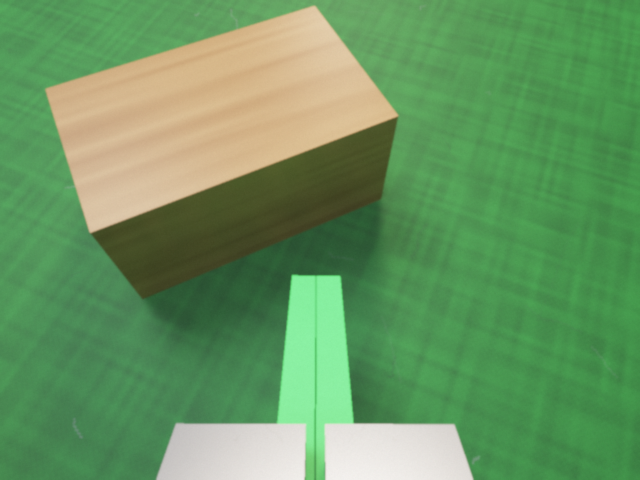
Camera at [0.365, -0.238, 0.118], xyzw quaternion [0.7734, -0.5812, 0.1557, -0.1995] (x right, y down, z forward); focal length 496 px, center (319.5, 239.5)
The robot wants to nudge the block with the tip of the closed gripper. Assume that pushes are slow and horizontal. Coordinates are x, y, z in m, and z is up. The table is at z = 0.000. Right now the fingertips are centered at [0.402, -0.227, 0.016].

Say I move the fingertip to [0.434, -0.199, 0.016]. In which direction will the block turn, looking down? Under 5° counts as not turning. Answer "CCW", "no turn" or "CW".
no turn

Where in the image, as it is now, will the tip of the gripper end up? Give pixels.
[243, 171]

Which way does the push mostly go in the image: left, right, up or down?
up

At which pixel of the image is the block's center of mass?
[230, 149]

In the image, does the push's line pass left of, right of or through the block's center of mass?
Through it

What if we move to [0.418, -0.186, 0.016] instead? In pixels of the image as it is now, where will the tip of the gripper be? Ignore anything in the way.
[169, 210]
